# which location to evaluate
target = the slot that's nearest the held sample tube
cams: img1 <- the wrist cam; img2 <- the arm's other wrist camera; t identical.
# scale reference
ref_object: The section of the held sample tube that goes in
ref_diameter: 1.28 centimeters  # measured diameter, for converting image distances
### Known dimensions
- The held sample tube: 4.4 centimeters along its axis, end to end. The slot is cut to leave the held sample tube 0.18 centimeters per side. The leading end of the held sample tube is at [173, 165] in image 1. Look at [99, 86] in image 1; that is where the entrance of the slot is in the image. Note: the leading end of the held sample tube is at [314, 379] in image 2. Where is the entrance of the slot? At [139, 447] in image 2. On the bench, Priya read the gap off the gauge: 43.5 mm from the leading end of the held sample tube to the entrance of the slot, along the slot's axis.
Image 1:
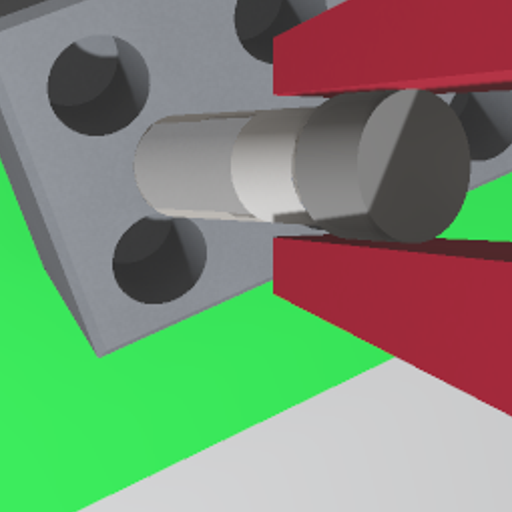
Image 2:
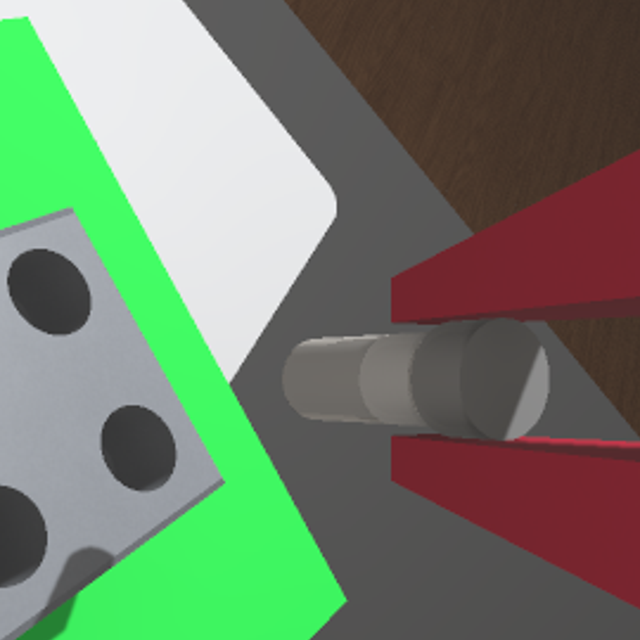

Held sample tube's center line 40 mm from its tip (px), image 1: [387, 165]
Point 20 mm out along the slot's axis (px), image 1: [135, 118]
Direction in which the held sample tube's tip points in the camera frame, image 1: [-0.63, 0.00, 0.78]
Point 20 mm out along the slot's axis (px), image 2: [210, 418]
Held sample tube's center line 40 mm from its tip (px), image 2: [483, 379]
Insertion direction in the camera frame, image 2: [-0.76, 0.29, 0.58]
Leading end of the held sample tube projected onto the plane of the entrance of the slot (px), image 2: [147, 447]
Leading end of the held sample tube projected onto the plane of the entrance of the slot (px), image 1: [88, 85]
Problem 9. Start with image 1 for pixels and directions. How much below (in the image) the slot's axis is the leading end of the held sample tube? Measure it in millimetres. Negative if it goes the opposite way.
0
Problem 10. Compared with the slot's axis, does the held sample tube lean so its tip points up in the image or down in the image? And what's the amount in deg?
Down, 14°
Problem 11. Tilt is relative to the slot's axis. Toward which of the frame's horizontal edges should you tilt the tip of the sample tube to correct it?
Toward the top edge
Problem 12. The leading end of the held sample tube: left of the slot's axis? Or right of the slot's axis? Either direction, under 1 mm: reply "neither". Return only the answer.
Left
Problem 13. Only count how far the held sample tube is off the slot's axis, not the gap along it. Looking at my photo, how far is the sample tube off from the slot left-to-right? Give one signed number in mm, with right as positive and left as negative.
-2 mm
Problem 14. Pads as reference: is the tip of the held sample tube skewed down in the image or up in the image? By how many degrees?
0°
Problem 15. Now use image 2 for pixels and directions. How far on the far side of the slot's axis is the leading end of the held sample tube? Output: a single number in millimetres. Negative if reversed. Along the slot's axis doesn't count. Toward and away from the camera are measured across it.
2
